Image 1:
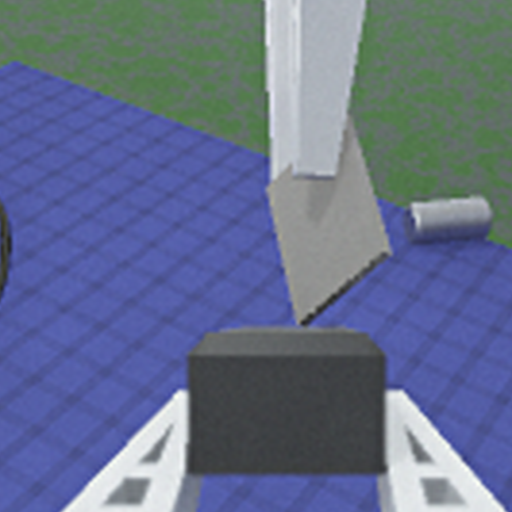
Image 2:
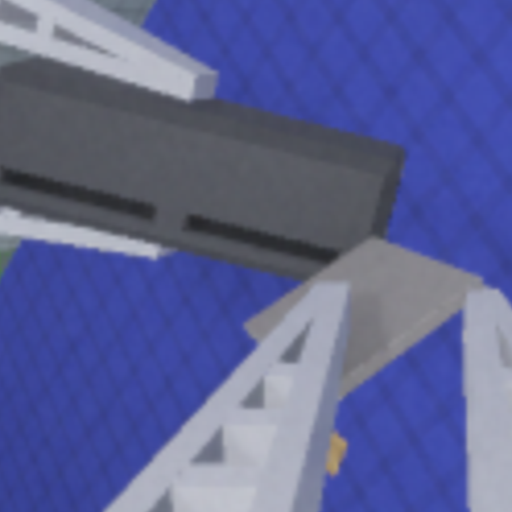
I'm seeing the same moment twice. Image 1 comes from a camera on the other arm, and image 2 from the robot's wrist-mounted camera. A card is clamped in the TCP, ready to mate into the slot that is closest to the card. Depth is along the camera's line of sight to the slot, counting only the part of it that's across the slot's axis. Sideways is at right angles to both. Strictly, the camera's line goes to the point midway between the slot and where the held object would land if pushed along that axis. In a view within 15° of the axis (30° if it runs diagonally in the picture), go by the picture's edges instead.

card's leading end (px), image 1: (342, 291)
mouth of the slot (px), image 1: (328, 328)
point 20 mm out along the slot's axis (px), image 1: (328, 205)
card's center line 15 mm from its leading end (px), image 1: (325, 222)
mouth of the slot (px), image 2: (261, 241)
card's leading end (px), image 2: (312, 284)
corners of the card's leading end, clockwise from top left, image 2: (242, 324), (372, 236), (377, 247), (249, 335)
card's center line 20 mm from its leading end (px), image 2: (370, 314)
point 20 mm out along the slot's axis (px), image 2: (233, 281)
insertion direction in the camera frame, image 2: [0.02, -0.17, 0.99]
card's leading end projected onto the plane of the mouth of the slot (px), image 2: (318, 272)
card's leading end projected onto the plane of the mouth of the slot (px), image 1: (343, 327)

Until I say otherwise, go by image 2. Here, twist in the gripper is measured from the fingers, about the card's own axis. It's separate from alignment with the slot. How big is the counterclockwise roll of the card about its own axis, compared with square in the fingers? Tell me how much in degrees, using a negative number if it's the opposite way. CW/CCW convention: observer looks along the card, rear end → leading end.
29

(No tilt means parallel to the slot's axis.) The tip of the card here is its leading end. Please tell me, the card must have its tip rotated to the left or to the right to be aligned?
To the right.

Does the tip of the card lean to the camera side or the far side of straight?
It leans to the far side, by 21°.

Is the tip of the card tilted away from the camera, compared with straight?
Yes

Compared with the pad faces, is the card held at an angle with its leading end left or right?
left

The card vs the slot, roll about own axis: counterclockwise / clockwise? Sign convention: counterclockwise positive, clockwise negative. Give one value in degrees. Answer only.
40

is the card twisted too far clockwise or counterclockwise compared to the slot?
counterclockwise
